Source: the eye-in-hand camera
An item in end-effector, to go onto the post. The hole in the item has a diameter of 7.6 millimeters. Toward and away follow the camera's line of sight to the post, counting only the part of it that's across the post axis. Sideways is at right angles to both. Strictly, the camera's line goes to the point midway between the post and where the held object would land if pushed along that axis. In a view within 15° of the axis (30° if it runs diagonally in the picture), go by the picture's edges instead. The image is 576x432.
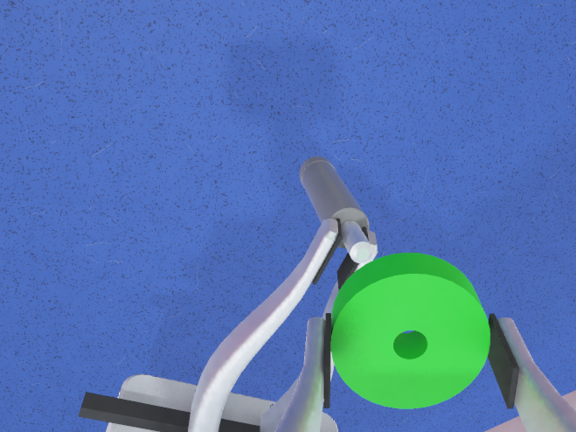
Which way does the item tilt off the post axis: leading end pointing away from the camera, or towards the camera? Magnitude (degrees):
Away, 6 degrees

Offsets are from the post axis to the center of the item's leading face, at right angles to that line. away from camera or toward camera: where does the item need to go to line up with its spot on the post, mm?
toward camera, 1 mm

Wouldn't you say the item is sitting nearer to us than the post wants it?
No

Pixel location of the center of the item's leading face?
[405, 319]

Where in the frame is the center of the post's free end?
[362, 254]

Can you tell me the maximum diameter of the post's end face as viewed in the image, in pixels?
14 px

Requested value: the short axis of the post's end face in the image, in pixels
12 px

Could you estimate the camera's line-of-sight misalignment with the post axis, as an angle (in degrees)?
29 degrees

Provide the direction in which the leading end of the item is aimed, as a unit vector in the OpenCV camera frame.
[0.00, -0.42, 0.91]

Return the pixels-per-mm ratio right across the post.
3.5

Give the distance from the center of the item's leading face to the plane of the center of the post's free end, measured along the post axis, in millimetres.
37 mm

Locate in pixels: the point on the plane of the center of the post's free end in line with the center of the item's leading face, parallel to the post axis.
[367, 254]

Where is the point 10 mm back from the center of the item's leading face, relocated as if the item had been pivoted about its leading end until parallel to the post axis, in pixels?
[419, 342]

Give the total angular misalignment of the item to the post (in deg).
12 degrees

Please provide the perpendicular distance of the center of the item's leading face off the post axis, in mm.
1 mm
